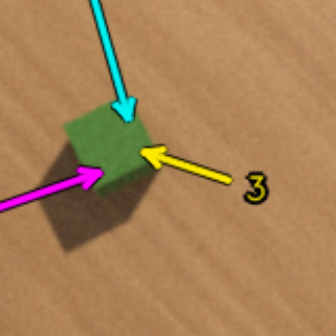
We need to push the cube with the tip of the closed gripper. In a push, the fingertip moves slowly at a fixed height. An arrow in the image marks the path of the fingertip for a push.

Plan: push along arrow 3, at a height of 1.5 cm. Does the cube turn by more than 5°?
No.
